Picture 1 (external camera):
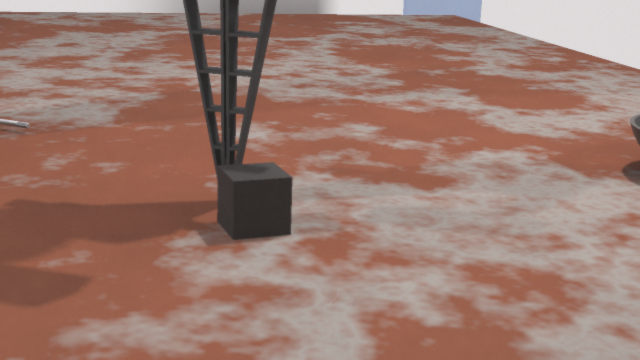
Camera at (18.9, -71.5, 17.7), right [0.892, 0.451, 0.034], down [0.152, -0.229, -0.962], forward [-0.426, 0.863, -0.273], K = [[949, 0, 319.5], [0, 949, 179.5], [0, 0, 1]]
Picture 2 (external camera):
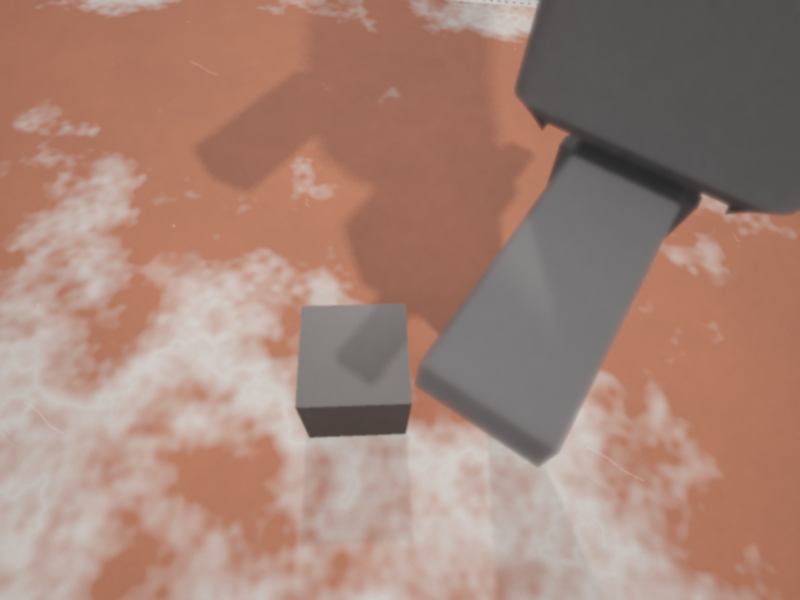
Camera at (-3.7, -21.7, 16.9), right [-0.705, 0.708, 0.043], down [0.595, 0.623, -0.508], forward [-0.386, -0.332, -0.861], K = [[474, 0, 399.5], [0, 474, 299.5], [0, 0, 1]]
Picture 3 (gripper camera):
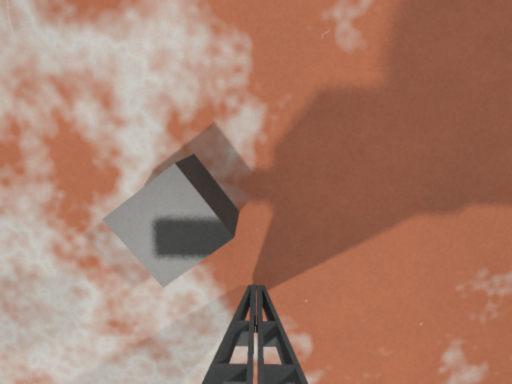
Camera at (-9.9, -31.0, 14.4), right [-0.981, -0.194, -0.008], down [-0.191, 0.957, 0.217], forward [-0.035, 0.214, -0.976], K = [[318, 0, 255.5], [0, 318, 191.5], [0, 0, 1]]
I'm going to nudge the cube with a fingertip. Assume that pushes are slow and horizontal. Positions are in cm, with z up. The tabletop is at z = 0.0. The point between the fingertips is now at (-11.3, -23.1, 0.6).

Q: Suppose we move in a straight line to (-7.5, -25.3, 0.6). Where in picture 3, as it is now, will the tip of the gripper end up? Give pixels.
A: (184, 235)

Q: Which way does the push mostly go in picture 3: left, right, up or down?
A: left

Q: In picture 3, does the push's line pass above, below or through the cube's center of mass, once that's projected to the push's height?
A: Below it

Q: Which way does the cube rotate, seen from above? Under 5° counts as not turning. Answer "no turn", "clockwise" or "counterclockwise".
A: clockwise

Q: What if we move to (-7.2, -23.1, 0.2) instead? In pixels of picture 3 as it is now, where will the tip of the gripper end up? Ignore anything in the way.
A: (173, 274)

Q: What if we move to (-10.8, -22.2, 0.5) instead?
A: (242, 306)
